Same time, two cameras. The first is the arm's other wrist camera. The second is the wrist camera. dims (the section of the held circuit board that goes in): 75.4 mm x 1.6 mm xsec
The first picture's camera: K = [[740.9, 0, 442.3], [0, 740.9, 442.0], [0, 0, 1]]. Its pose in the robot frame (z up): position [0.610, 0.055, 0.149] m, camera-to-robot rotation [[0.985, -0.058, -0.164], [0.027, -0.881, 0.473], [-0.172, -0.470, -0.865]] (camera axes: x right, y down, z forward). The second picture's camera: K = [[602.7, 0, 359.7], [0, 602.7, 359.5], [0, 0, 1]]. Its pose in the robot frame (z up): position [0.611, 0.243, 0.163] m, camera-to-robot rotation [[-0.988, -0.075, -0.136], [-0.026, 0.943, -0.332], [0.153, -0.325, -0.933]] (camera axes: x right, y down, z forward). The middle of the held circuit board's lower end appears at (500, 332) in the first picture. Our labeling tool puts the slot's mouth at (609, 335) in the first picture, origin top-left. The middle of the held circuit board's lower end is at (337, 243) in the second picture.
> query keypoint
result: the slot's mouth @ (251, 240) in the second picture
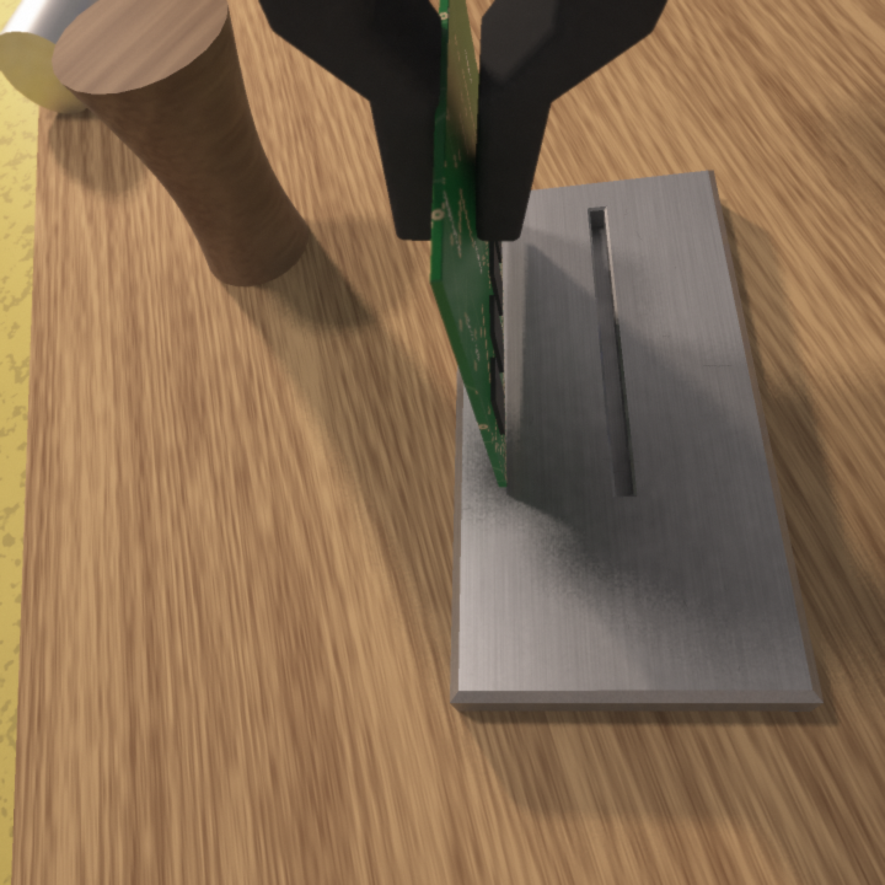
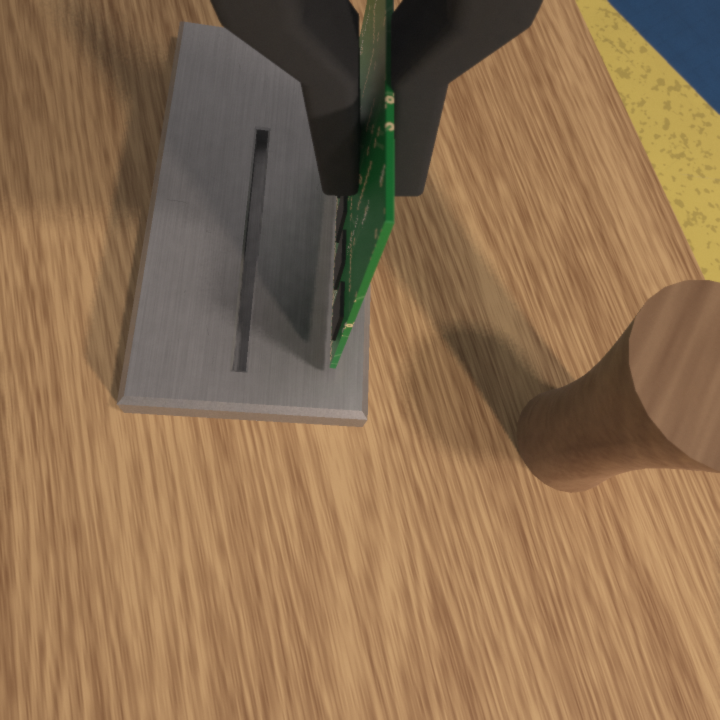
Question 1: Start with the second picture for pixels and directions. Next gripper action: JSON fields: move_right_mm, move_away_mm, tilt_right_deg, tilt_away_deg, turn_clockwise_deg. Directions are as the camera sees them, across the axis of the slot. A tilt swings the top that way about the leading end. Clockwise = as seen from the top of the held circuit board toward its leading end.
{"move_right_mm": -23.9, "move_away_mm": -0.1, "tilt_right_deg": -1, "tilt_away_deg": -2, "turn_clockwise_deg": 0}
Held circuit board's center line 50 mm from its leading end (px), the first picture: (461, 160)
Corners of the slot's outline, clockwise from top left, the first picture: (589, 209), (604, 208), (634, 493), (615, 494)
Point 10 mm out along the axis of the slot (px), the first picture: (610, 307)
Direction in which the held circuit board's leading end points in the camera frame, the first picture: [0.20, 0.43, 0.88]
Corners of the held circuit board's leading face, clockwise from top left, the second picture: (338, 141), (343, 141), (335, 363), (329, 362)
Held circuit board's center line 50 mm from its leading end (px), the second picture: (372, 112)
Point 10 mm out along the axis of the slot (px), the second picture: (251, 221)
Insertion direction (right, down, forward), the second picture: [-0.15, 0.32, 0.93]
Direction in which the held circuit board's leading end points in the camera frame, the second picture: [-0.18, 0.36, 0.92]
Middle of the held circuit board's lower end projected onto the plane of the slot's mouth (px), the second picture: (335, 250)
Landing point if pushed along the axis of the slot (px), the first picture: (502, 342)
